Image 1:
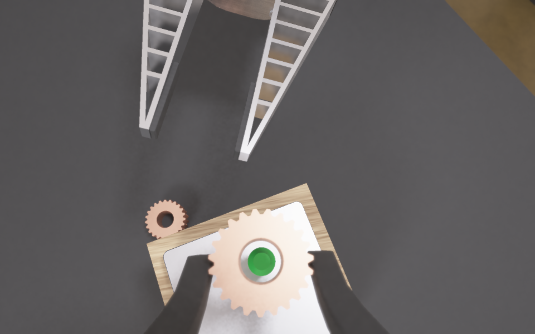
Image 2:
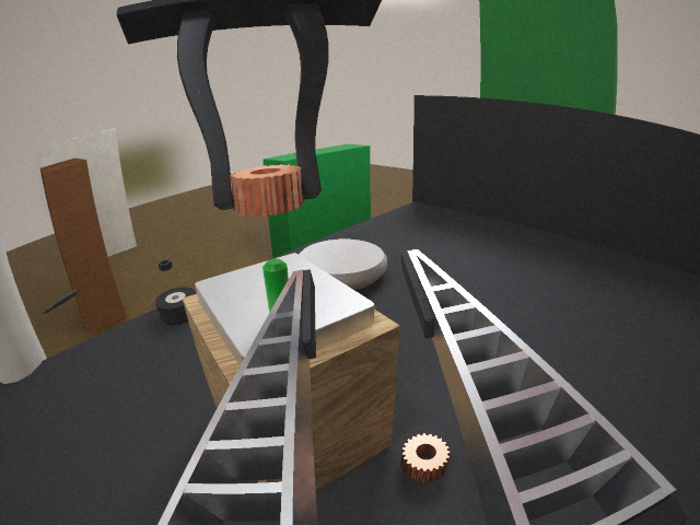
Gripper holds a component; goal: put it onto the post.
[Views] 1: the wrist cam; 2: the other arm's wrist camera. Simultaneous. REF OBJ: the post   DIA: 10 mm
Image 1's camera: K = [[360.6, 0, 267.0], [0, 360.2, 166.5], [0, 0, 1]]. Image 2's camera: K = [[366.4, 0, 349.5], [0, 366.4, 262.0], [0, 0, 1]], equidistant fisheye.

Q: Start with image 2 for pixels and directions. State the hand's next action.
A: It's lined up and straight, so slide it straight on.
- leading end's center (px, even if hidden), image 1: [260, 261]
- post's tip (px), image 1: [261, 261]
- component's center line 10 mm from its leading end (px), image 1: [260, 261]
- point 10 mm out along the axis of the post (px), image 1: [261, 260]
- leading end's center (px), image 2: [269, 206]
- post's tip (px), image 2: [274, 261]
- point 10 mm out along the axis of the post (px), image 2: [271, 238]
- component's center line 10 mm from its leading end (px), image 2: [266, 180]
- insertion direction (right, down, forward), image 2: [0.02, 0.91, 0.42]
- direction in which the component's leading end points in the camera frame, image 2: [0.03, 0.91, 0.42]
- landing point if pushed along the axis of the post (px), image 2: [275, 261]
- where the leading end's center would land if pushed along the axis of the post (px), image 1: [260, 262]
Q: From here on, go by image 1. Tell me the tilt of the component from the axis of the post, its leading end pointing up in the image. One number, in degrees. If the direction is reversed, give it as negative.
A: 0
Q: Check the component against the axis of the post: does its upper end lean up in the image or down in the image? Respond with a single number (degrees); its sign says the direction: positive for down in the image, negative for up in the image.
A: 0
